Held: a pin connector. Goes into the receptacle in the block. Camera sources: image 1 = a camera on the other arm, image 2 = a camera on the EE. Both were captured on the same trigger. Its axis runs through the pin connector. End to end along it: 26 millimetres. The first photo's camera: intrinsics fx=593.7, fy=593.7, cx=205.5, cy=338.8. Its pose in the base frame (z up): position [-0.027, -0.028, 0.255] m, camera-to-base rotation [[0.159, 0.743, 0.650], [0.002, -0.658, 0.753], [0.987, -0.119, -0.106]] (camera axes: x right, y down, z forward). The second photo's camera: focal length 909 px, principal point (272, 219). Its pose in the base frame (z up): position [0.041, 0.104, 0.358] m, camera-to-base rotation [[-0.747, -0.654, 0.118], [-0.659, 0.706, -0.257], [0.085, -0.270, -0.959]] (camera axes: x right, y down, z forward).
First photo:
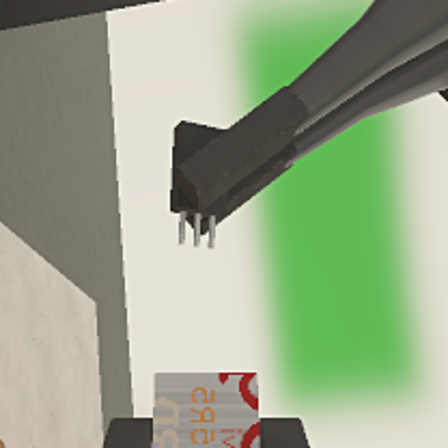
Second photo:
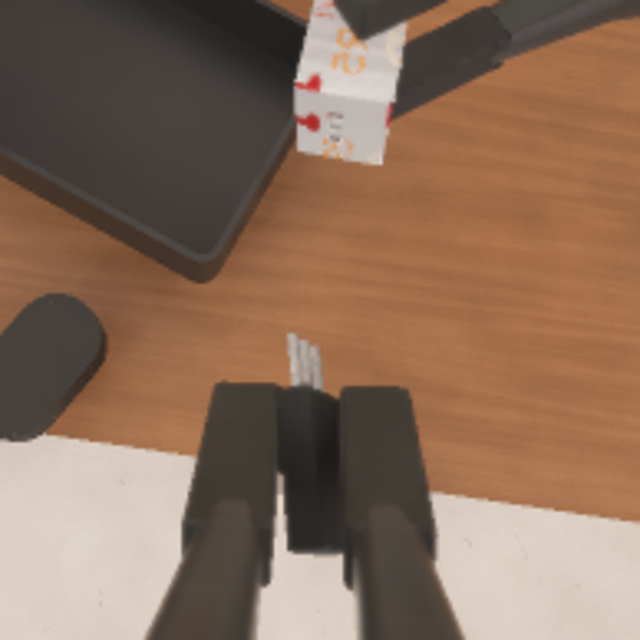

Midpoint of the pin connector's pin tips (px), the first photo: (196, 246)
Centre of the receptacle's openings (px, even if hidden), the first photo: (206, 381)
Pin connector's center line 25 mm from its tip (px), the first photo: (201, 132)
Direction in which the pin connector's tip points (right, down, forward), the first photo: [-0.05, 1.00, -0.05]
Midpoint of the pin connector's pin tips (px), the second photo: (303, 340)
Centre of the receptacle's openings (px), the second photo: (335, 128)
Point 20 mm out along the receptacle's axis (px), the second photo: (307, 261)
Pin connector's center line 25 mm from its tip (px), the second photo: (324, 543)
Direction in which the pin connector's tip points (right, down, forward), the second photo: [-0.08, -0.91, 0.41]
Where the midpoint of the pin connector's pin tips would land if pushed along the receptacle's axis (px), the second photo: (345, 137)
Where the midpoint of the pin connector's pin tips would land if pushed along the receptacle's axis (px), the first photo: (195, 379)

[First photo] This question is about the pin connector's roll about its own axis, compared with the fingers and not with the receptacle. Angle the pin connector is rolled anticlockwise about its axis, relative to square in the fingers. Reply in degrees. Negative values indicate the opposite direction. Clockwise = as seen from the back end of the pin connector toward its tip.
+23

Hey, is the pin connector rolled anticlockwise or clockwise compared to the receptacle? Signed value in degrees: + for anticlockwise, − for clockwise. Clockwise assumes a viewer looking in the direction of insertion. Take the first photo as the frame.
+23

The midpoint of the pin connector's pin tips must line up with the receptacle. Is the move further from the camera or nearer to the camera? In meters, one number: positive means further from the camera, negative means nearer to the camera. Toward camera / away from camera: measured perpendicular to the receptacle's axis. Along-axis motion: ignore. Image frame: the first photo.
+0.0015

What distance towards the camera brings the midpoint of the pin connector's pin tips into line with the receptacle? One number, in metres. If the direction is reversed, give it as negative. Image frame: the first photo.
-0.0015

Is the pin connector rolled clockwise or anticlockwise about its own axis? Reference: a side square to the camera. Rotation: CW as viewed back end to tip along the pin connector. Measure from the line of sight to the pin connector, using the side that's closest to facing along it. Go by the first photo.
Anticlockwise

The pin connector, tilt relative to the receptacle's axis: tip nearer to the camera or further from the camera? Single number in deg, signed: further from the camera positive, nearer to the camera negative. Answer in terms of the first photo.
+17

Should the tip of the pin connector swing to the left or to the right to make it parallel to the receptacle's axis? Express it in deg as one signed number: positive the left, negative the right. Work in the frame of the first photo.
-3

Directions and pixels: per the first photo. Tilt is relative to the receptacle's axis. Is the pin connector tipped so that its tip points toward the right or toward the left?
Its tip points toward the left.
